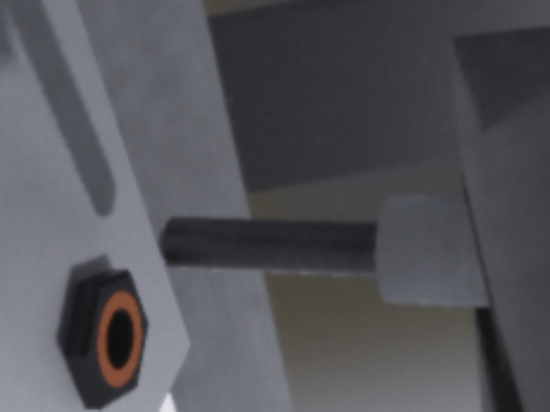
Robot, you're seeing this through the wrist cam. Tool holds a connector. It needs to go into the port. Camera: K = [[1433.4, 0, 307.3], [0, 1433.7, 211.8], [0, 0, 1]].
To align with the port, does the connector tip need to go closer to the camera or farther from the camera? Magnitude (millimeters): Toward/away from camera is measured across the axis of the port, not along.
closer, 3.4 mm
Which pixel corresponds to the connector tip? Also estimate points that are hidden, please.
[166, 241]
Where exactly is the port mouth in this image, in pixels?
[119, 338]
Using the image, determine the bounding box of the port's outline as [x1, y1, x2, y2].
[105, 307, 133, 369]
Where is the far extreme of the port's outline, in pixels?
[133, 338]
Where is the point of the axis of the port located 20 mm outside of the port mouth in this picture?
[373, 352]
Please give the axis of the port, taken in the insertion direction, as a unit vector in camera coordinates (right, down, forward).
[-0.94, -0.02, 0.33]
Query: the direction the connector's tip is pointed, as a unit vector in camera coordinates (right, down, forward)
[-0.95, -0.02, 0.32]
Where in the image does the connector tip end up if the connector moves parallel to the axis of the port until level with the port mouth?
[144, 241]
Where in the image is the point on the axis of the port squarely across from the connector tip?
[142, 340]
